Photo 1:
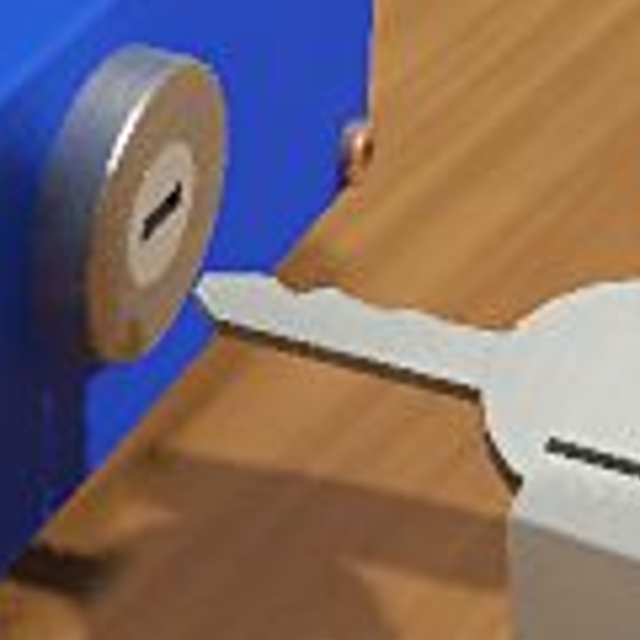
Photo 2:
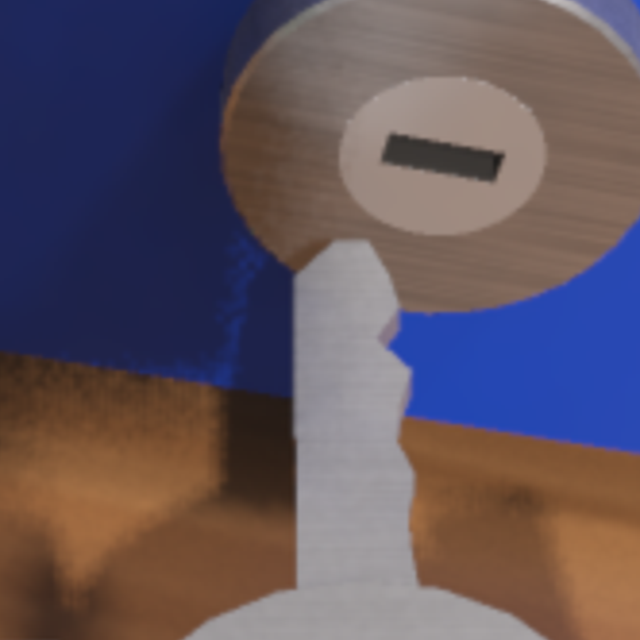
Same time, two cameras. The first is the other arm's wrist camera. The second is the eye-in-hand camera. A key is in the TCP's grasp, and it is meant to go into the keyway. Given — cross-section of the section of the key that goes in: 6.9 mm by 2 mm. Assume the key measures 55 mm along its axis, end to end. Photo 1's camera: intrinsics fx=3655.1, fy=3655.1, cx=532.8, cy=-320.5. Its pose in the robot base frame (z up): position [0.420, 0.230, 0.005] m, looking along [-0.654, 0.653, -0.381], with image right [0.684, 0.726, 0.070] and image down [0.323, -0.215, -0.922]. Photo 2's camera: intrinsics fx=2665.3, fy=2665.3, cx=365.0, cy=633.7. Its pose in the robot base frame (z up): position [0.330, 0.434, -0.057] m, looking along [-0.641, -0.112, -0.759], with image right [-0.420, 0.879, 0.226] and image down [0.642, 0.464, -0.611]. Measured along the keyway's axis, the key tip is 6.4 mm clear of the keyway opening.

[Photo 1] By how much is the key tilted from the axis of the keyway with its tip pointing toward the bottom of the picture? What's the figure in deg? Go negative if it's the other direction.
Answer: 0.7
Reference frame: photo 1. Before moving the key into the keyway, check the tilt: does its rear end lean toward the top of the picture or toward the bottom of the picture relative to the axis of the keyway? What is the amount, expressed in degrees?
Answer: Up, 0.7 degrees
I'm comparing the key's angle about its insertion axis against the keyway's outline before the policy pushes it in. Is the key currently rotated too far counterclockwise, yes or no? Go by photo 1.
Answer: Yes.
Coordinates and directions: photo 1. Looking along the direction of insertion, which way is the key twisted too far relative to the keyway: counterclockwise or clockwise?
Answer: counterclockwise
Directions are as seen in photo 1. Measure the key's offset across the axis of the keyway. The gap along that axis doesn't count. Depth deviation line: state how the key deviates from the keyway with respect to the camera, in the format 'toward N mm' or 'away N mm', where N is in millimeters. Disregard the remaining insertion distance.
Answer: toward 2.3 mm
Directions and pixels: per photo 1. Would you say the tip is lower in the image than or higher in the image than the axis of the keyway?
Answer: Lower
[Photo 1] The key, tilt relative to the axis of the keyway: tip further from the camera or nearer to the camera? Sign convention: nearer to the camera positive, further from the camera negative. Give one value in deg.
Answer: 1.1
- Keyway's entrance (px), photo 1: (161, 213)
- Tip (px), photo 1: (200, 290)
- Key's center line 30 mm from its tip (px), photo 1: (524, 376)
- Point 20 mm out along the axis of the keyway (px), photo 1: (369, 269)
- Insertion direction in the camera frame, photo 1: [-0.93, -0.20, 0.31]
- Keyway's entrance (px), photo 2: (442, 157)
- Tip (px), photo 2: (351, 253)
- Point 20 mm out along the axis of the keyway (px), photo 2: (448, 390)
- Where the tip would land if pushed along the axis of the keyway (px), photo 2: (351, 183)
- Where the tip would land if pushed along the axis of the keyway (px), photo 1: (134, 272)
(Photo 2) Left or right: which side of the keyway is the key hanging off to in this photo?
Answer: left
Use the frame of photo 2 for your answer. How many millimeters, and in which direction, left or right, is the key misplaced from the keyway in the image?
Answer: 5.7 mm, left
